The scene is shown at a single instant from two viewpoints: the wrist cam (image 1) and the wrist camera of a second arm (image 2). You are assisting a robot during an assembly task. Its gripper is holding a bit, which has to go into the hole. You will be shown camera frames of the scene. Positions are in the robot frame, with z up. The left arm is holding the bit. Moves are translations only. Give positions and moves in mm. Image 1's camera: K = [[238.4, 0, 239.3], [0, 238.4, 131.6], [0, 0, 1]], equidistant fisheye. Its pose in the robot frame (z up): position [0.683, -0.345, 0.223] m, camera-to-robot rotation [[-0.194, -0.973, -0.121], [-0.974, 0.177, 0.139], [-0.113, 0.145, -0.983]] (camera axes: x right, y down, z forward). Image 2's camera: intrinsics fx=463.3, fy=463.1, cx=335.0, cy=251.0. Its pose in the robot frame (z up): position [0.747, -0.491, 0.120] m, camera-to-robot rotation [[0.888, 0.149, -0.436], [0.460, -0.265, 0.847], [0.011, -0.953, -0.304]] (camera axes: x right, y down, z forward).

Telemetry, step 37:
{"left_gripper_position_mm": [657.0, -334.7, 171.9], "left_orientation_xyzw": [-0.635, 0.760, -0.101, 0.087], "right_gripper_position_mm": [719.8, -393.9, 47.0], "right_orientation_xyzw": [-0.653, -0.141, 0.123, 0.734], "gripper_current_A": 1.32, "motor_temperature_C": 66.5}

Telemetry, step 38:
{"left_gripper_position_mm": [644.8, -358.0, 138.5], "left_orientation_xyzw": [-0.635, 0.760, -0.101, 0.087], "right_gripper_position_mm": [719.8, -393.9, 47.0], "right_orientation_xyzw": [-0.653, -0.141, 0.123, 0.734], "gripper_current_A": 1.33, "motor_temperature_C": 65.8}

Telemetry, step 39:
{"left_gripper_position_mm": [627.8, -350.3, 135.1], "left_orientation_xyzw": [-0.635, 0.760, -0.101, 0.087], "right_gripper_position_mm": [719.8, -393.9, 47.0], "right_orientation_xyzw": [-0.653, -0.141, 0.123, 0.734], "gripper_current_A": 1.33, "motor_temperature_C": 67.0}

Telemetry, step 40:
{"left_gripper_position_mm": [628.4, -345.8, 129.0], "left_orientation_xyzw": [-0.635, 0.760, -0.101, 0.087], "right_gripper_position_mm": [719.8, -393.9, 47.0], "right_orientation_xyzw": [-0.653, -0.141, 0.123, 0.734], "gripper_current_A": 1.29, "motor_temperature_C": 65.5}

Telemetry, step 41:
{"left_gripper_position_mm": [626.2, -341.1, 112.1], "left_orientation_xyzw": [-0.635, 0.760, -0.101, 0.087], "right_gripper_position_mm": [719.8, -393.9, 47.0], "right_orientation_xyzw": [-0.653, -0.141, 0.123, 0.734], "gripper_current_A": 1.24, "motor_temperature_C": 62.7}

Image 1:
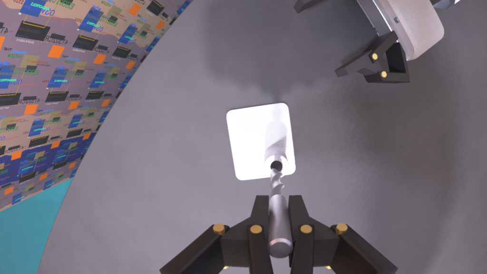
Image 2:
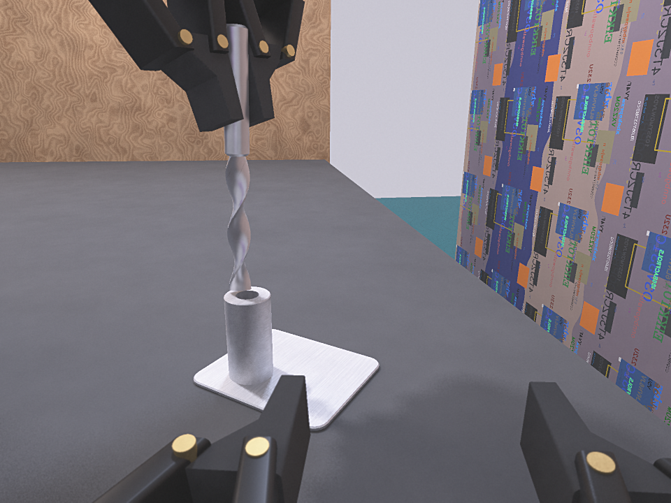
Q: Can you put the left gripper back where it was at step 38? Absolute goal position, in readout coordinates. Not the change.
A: [644.8, -358.0, 138.5]
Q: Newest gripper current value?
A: 1.24 A
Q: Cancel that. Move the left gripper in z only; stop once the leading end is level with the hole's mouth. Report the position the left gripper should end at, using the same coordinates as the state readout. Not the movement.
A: [626.2, -341.1, 110.6]
